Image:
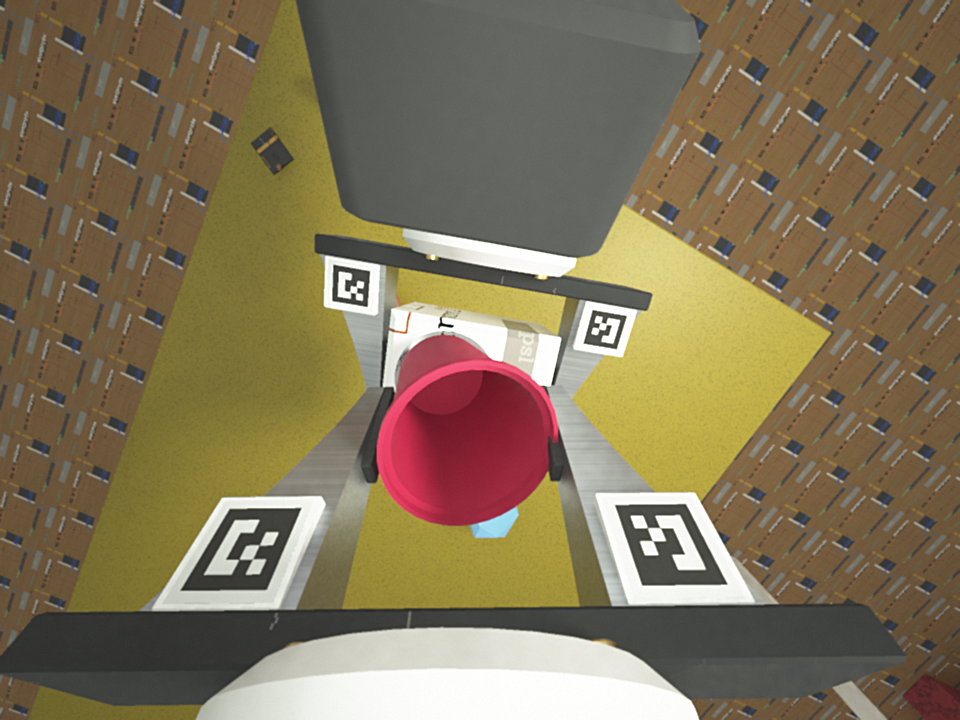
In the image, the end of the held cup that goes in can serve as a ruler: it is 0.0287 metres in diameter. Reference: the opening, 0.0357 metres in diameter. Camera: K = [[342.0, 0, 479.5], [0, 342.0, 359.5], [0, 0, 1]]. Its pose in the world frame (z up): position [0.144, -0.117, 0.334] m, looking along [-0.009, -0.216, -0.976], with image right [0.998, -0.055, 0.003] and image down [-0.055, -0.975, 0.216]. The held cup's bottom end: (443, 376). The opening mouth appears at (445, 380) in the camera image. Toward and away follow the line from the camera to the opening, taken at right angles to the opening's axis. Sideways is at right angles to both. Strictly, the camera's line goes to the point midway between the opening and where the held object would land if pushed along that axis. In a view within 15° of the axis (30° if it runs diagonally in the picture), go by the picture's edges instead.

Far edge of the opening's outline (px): (428, 425)
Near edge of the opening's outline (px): (462, 333)
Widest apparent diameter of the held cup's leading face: 86 px
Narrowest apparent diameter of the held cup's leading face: 80 px
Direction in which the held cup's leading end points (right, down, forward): [-0.24, -0.28, 0.93]
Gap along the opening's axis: 0.5 cm
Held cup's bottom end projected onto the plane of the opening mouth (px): (444, 372)
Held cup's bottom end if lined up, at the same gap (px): (443, 385)
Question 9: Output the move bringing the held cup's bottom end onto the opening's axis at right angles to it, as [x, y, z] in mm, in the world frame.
[-0.1, -3.1, 0.0]
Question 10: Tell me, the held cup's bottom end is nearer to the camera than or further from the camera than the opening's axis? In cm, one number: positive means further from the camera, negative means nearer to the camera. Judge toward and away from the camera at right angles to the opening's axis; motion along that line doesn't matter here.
-0.3
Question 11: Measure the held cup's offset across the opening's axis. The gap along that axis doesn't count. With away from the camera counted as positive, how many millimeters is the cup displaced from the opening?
-3 mm
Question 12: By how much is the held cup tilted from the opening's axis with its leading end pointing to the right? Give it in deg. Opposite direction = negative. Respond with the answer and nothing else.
-14.0
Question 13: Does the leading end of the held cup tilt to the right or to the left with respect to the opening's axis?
Left
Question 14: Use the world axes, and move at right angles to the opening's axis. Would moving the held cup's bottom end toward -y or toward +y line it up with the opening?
-y
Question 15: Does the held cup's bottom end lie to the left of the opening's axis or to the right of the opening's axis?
Left
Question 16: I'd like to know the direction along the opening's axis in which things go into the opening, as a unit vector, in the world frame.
[0.00, 0.00, -1.00]
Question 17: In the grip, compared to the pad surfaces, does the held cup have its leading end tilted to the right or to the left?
Left
